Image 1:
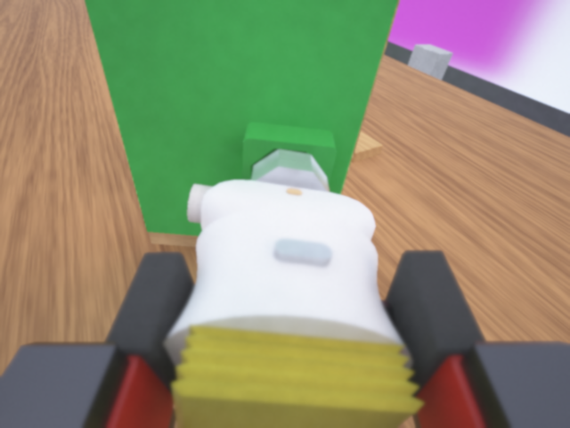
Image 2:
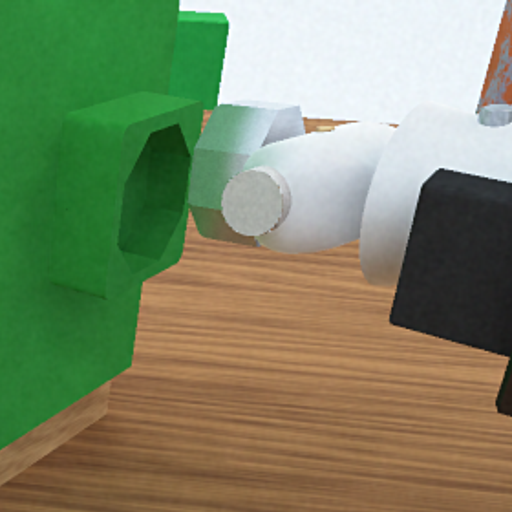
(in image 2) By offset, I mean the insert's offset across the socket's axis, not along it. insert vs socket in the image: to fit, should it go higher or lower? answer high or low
low

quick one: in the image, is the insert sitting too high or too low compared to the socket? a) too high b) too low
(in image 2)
a

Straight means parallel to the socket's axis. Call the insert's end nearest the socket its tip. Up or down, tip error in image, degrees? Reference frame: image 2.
Down 3°

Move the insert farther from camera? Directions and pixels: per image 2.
Yes

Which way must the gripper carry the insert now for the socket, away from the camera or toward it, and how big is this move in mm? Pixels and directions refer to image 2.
Away from the camera, 2.7 mm.
